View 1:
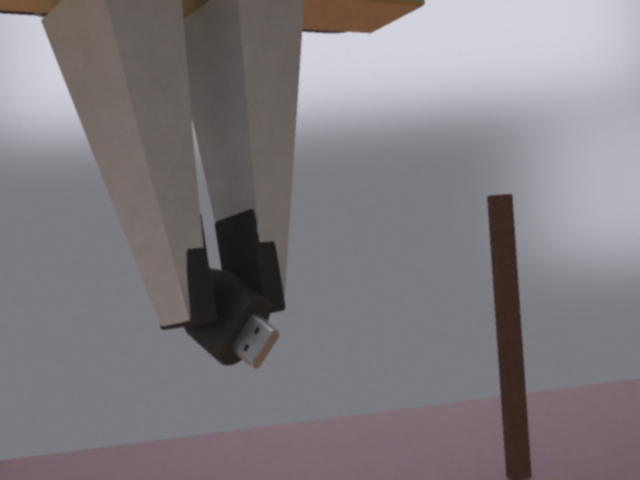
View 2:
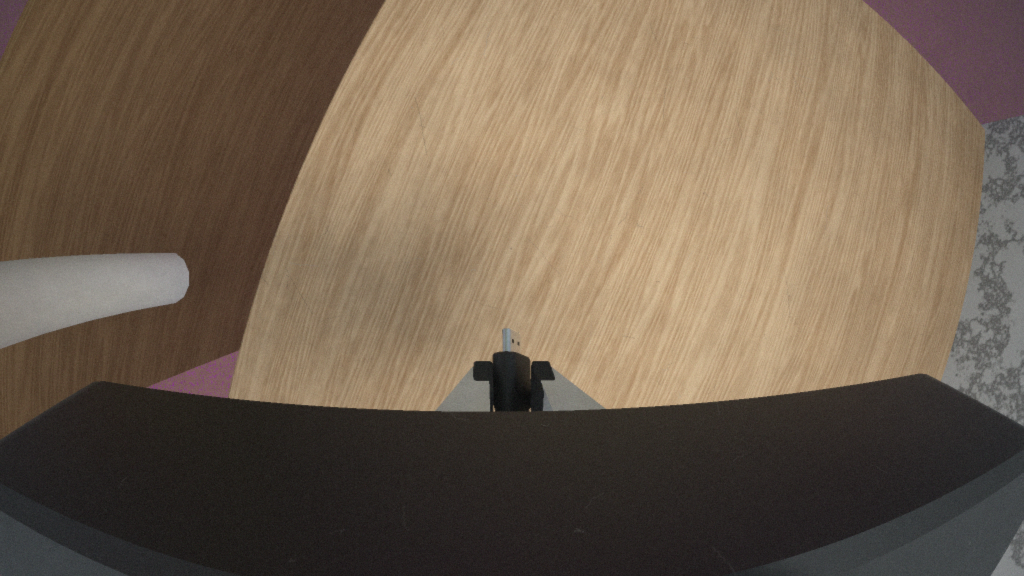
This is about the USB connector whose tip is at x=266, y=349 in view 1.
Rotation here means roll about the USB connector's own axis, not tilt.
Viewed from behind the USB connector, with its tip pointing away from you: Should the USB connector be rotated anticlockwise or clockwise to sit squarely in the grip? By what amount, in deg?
29° clockwise

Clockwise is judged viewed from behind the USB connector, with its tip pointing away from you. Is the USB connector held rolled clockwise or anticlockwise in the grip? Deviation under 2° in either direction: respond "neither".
Anticlockwise

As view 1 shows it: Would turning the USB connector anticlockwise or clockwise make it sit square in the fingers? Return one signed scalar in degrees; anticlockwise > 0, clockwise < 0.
29

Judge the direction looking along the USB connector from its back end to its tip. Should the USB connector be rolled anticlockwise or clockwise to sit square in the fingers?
Clockwise

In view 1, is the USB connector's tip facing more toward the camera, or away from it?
Toward
